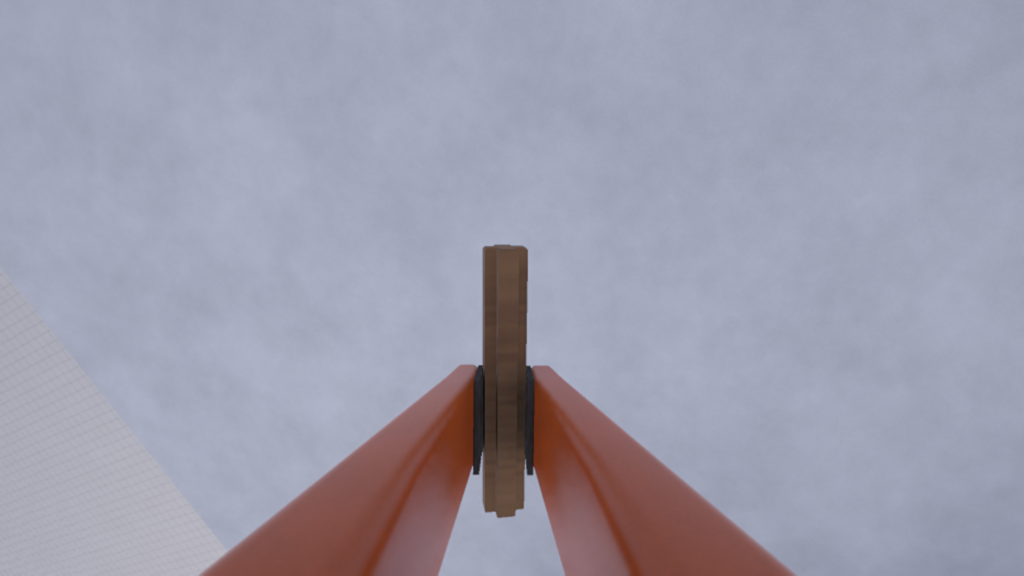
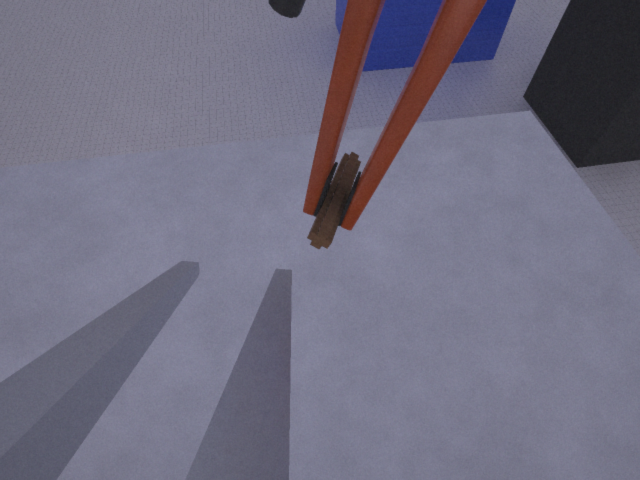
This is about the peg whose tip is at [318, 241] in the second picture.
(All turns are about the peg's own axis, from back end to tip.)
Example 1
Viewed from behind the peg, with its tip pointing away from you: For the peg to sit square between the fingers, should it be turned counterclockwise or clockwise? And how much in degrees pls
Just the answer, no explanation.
clockwise, 10°
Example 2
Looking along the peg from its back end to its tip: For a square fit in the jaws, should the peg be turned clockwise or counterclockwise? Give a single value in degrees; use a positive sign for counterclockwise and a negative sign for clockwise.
-10
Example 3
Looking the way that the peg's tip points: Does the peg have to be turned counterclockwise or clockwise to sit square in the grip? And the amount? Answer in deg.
clockwise, 10°
